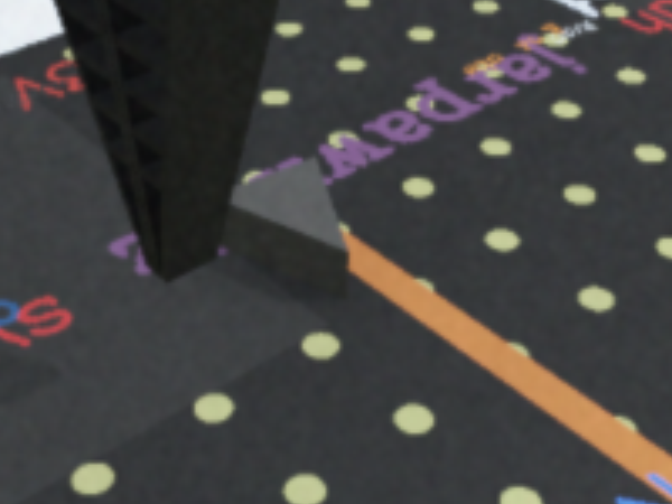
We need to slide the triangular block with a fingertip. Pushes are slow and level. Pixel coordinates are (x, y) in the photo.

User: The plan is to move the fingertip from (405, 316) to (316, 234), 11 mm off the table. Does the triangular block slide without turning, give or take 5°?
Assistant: Yes.
